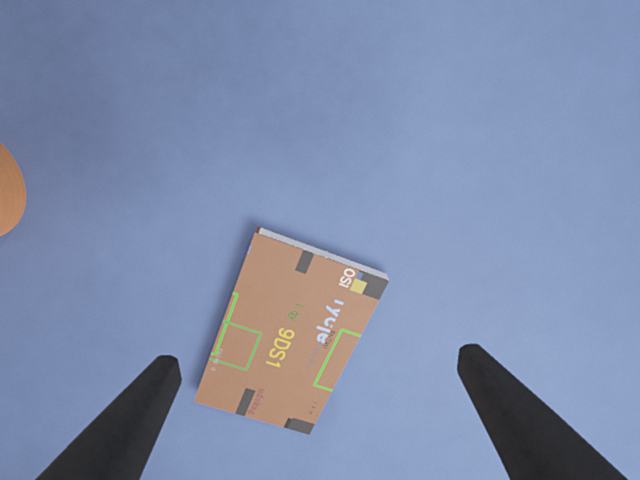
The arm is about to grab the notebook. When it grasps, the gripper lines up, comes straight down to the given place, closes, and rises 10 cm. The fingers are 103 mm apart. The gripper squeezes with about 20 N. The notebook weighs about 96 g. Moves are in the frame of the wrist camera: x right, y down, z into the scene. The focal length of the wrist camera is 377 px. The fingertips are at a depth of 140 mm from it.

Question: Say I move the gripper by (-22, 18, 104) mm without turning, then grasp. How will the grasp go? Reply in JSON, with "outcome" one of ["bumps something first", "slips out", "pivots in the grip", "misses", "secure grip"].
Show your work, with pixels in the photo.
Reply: Open fingertips: (205, 341) and (364, 335)
Their height above the table: 5 mm
Way in: clear.
The fingers overlap it by 6 mm from their tips.
Width at the pads: 95 mm
Once gripped, the pads press on it about 25° from head-on.
Weight: about 96 g
Center of mass: (285, 339), 1 mm horizontally from the middle of where it's gripped
The pads can hold that.
Answer: {"outcome": "secure grip"}

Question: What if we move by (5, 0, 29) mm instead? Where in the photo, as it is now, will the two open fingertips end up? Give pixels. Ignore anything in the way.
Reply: (214, 347) and (445, 339)

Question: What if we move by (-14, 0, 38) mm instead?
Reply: (180, 341) and (398, 333)

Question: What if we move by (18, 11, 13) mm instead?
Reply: (236, 385) and (489, 375)

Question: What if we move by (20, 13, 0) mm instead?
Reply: (233, 404) and (511, 394)
